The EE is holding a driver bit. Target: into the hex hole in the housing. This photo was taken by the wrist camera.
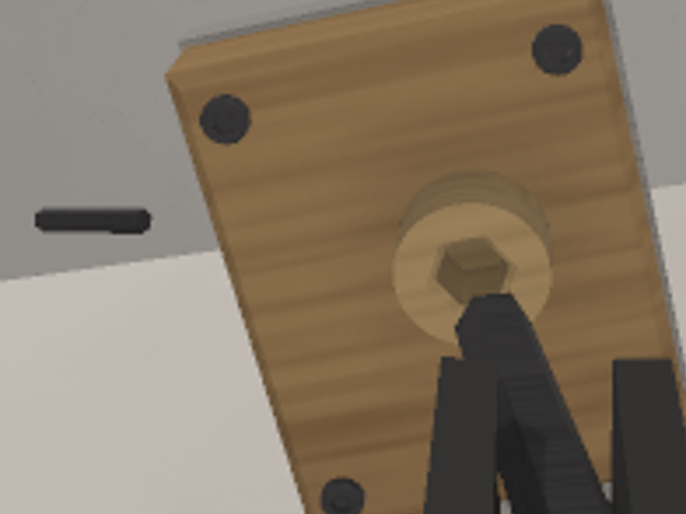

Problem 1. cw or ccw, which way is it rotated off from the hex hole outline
cw

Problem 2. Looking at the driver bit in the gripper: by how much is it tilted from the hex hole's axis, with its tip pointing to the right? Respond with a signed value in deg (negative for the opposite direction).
-11

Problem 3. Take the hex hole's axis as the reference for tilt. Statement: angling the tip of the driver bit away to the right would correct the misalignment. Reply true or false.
true

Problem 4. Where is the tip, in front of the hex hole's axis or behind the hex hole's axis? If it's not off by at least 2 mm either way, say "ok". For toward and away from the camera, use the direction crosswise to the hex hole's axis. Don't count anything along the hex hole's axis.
ok

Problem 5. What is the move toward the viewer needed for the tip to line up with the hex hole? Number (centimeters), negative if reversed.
0.11

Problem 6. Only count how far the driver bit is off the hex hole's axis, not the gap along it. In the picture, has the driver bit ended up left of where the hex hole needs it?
No

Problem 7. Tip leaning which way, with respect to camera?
Away from the camera.

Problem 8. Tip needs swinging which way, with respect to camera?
Toward the camera.

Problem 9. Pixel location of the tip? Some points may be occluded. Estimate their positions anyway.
(491, 322)

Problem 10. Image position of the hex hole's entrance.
(471, 275)

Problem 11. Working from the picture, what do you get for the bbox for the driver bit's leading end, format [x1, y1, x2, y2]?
[460, 295, 522, 349]

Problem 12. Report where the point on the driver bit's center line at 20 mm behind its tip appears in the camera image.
(531, 429)

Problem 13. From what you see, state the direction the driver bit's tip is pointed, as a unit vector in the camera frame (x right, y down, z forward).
[-0.16, -0.31, 0.94]

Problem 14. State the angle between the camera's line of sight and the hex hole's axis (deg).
26 deg

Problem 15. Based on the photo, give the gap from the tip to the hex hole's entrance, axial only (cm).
0.75 cm

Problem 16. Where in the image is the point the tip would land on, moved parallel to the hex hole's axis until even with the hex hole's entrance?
(493, 287)
